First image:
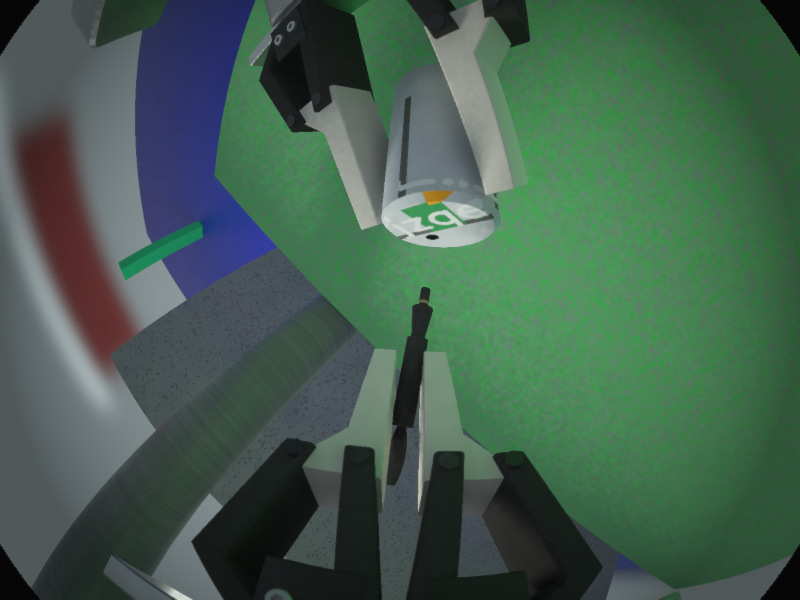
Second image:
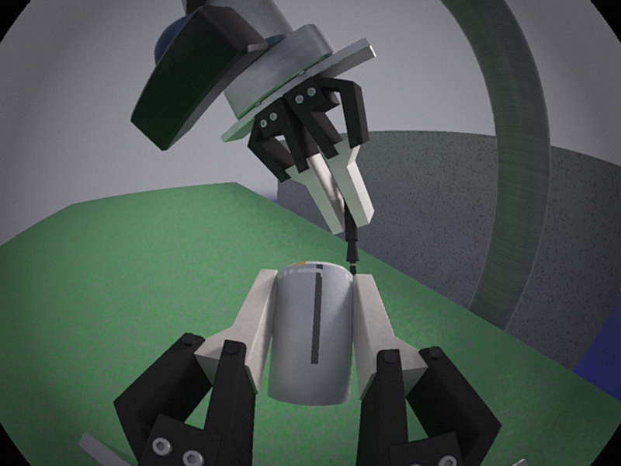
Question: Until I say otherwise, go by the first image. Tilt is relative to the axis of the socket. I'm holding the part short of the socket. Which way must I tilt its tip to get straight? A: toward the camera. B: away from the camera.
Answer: A

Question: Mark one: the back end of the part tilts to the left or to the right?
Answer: left

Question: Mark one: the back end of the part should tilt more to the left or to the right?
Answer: right

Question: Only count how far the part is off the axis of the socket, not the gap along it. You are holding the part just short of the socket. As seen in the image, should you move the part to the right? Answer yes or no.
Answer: Yes

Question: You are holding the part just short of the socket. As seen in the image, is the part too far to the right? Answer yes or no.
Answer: No

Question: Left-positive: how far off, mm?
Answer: 2 mm

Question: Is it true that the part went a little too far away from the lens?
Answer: Yes
